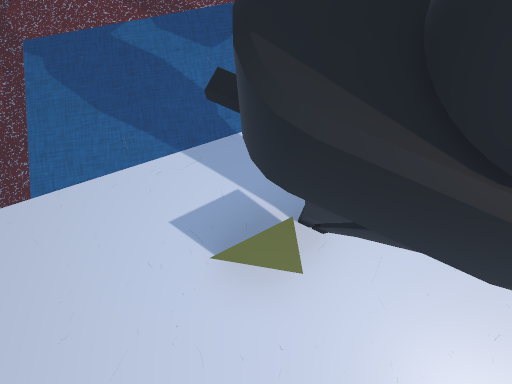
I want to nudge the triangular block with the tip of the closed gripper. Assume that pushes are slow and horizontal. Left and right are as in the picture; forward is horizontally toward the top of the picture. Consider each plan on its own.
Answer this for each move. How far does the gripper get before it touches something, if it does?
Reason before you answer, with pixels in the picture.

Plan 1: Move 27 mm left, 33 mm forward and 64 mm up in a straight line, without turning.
Path of the gripper's tip: (314, 219) to (286, 142)
Height above the table: 6 mm to 70 mm
Nothing is in the way.
Answer: All the way

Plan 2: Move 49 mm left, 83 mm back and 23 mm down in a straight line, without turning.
Path of the gripper's tip: (314, 219) to (248, 333)
Height above the table: 6 mm to -18 mm
After 9 mm, a finger hits the triangular block at (295, 229).
Answer: About 9 mm
